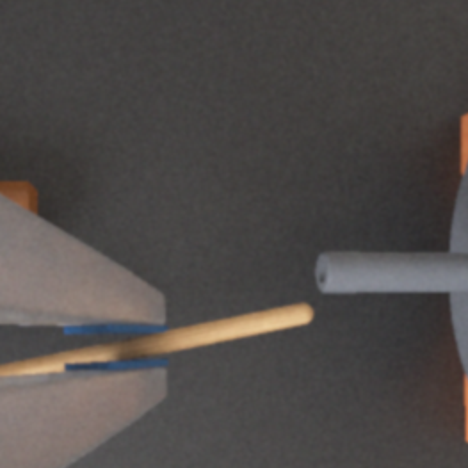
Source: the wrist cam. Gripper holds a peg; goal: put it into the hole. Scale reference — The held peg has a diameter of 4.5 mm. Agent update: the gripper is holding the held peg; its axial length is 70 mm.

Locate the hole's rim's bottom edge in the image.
[322, 283]
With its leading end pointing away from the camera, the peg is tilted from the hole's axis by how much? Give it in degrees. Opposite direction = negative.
-7
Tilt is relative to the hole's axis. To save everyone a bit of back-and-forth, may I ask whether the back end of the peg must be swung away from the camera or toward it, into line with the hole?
Toward
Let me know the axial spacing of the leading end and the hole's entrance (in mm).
2 mm
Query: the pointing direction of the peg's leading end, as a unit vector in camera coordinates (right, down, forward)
[0.97, -0.20, 0.14]
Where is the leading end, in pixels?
[312, 311]
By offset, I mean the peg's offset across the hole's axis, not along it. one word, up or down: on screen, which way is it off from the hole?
down
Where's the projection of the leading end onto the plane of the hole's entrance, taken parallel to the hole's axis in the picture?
[321, 311]
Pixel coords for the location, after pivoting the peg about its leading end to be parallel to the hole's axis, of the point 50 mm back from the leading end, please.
[85, 314]
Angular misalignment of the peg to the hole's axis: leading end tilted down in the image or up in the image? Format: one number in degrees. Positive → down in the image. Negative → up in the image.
-11
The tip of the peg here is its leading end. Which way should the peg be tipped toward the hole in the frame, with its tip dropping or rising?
dropping
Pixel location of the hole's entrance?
[321, 272]
